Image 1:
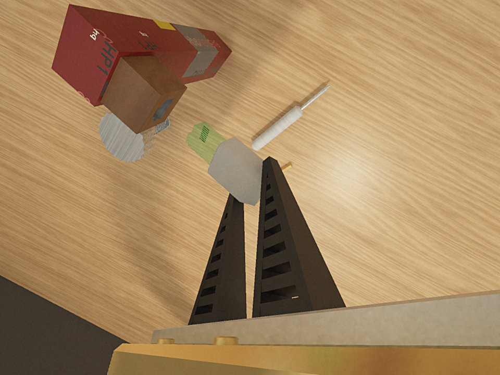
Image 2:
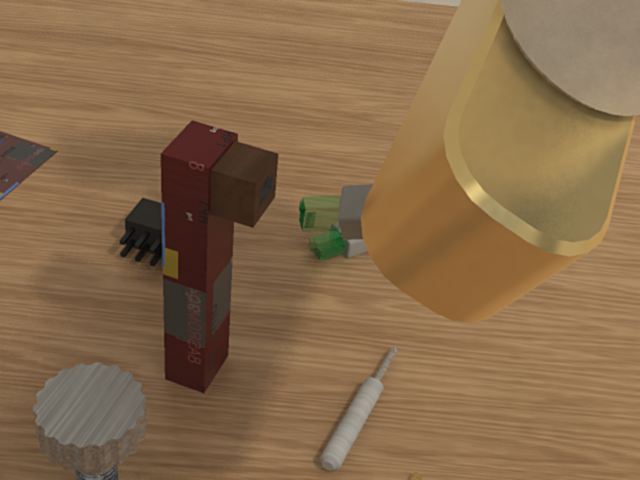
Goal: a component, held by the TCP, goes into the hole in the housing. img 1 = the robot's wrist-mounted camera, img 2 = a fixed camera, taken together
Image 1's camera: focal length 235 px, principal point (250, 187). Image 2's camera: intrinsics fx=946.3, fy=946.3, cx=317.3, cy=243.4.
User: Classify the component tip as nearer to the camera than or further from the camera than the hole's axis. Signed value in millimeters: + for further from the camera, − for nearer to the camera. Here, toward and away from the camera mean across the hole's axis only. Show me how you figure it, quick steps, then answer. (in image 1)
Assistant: Image 1: tip at (195, 133), hole at (162, 110)
Image 2: tip at (302, 214), hole at (265, 190)
Let g be the gap along the axis, d the offset away from image 1's camera, and s the offset downward in image 1
s ≈ -2.6 mm
In image 1 it looks 15.7 mm out along the axis: 0.96 g + 0.27 d = 15.7
In image 2 it looks 4.3 mm across the axis (down is positive): 0.99 d + 0.12 s = 4.3
Solving: g = 15.0 mm, d = 4.7 mm
Answer: 4.7
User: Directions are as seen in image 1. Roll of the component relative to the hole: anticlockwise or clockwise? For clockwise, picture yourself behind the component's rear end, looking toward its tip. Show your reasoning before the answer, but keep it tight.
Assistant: Across its tip, its midline runs from (192, 143) to (199, 122)
Matched to the hole, that would run from (190, 143) to (200, 122)
So it's rolled about 12° anticlockwise
Answer: anticlockwise
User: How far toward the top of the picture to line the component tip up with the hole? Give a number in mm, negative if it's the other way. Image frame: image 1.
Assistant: -2.6
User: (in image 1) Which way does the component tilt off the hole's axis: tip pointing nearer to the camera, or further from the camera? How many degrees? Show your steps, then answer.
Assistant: If it were straight, the component would be seen about 83° from end-on
It's seen about 64° from end-on
Its rear end leans 83 - 64 = 19° nearer to the camera, so its tip points further from the camera
Answer: 19 degrees further
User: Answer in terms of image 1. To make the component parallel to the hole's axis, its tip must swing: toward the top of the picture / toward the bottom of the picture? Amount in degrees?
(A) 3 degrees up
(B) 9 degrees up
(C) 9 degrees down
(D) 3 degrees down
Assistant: A
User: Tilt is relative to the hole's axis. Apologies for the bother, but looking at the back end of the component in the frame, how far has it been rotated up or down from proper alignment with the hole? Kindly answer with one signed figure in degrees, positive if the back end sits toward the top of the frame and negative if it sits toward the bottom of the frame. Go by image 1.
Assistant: +3°
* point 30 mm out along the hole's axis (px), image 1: (216, 161)
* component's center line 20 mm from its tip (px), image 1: (229, 161)
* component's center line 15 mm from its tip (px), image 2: (342, 212)
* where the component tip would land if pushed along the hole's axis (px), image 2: (264, 202)
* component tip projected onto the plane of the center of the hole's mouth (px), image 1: (169, 108)
